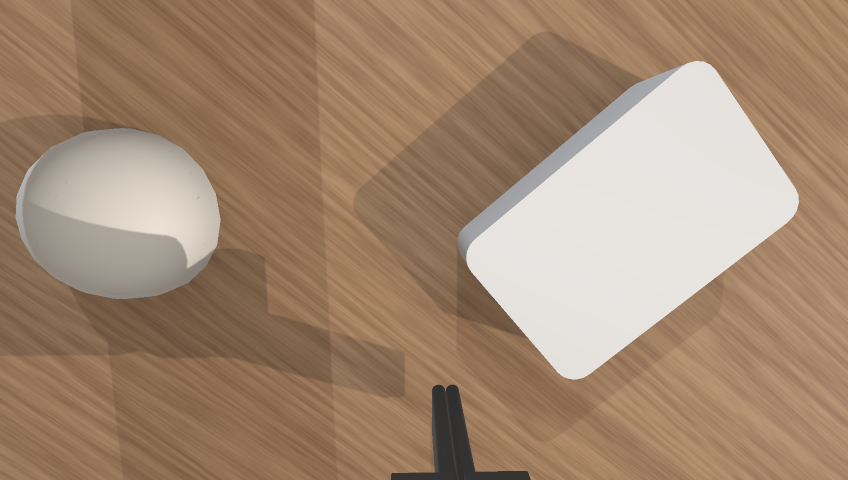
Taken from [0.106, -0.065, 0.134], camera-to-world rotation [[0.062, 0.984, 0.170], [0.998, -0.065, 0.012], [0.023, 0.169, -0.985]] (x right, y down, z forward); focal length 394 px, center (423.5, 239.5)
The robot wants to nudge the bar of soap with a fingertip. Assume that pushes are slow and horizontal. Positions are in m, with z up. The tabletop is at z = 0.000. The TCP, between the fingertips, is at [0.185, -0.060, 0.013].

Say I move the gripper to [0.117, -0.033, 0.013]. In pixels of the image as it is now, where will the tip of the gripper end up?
[519, 203]

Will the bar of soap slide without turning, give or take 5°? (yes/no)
no
